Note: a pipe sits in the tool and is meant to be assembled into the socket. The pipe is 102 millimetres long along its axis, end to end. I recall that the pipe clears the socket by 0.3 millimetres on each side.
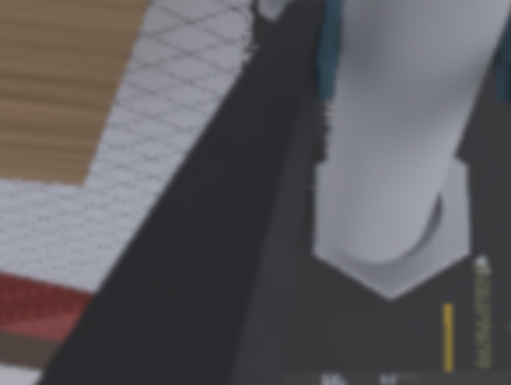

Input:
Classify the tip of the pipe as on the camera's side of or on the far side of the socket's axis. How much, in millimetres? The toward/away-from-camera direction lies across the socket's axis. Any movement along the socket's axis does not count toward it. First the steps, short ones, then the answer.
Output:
Leading end at (376, 210), socket at (391, 207)
Gap along the axis ≈ 8.7 mm
Pushed straight in, it lands at (377, 224)
Its miss has a component of 16.3 px towards the camera
Scale that way ≈ 6.15 px/mm
Offset = 16.3 / 6.15 = 2.7 mm
So: camera's side, 2.7 mm
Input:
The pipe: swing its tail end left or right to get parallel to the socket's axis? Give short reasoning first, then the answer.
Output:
Leading end at (376, 210)
50 mm back along its center line: (403, 96)
If it were straight, that would be at (366, 94)
The difference has a component of 37.1 px right
At about 8.48 px/mm, that's 37.1 / 8.48 = 4.4 mm
Its tail end leans asin(4.4 / 50) = 5° that way, so its leading end points left
So: left
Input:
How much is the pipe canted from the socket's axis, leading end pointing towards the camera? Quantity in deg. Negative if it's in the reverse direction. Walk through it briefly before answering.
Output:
Leading end at (376, 210)
50 mm back along its center line: (403, 96)
If it were straight, that would be at (366, 94)
The difference has a component of 3.4 px towards the camera
At about 8.02 px/mm, that's 3.4 / 8.02 = 0.4 mm
Its tail end leans asin(0.4 / 50) = 0° that way
So: 0
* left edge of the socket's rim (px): (341, 211)
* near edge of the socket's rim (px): (395, 258)
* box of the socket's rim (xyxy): [341, 158, 442, 258]
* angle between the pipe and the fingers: 52°
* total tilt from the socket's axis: 5°
